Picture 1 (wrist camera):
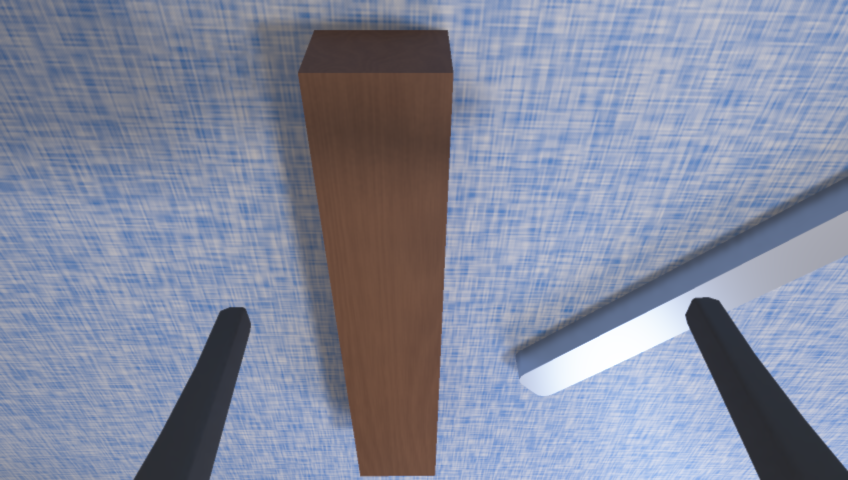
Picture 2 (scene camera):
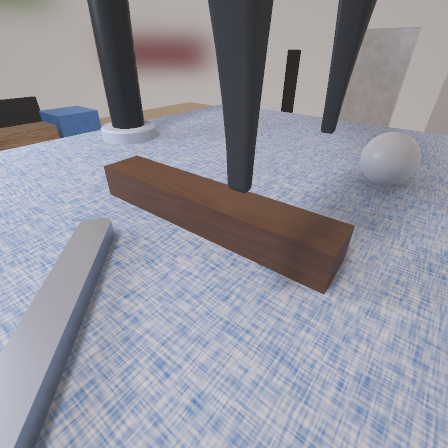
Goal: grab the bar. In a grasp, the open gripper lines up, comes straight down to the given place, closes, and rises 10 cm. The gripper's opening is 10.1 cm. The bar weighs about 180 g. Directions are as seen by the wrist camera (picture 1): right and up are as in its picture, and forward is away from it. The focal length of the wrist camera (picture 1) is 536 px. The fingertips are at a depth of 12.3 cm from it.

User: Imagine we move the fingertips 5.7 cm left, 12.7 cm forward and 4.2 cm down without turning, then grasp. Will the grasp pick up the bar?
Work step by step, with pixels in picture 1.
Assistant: Open fingertips: [215, 366] and [431, 362]
Their height above the table: 1.7 cm
Way in: a finger hits the bar at [432, 384].
Answer: No.

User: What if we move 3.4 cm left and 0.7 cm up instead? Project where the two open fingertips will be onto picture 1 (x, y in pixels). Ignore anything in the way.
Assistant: [98, 285] and [538, 276]

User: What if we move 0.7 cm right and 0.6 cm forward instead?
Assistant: [285, 313] and [704, 304]

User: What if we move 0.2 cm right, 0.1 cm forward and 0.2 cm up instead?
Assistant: [260, 308] and [697, 299]

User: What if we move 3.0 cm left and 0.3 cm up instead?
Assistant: [116, 305] and [555, 296]

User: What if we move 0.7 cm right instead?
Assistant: [281, 316] and [720, 307]

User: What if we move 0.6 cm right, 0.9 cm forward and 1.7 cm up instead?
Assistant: [283, 241] and [692, 232]
